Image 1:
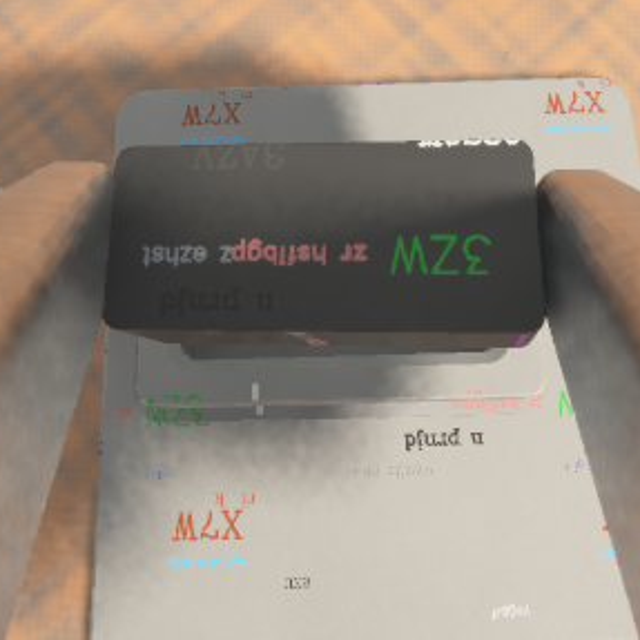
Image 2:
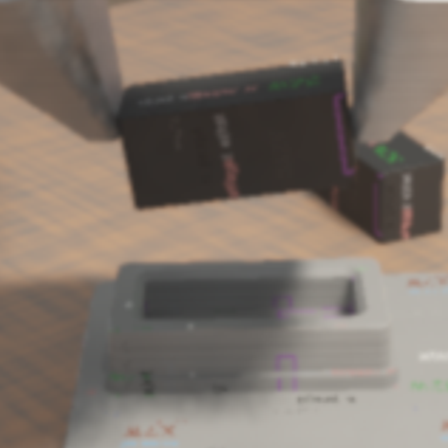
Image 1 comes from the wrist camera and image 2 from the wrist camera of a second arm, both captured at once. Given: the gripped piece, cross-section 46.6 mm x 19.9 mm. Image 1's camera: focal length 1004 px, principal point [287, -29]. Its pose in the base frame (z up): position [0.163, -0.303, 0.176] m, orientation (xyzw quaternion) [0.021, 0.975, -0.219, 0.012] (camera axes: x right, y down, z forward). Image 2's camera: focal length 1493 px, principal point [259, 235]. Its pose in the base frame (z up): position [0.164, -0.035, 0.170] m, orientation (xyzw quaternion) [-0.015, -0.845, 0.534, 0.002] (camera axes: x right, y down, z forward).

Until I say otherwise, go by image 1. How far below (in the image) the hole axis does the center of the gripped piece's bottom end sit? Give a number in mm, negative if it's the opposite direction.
+1.4

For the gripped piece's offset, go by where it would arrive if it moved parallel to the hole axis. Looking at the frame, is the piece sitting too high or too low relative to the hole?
Too low

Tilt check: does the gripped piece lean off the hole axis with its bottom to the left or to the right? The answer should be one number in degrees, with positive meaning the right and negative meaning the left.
+7

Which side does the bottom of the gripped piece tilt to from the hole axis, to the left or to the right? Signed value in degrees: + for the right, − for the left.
+7

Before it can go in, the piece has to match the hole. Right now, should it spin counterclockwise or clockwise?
counterclockwise
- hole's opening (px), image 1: [336, 283]
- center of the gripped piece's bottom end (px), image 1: [339, 261]
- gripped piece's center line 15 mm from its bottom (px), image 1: [323, 242]
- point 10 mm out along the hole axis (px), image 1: [336, 272]
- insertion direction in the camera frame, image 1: [0.03, 0.43, 0.90]
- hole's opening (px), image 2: [248, 292]
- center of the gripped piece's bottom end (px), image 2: [246, 179]
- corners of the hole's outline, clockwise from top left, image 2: [143, 273], [352, 269], [359, 312], [138, 316]
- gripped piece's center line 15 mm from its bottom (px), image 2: [236, 113]
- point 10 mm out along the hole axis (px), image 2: [248, 251]
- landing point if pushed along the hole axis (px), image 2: [248, 295]
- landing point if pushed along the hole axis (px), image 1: [336, 292]
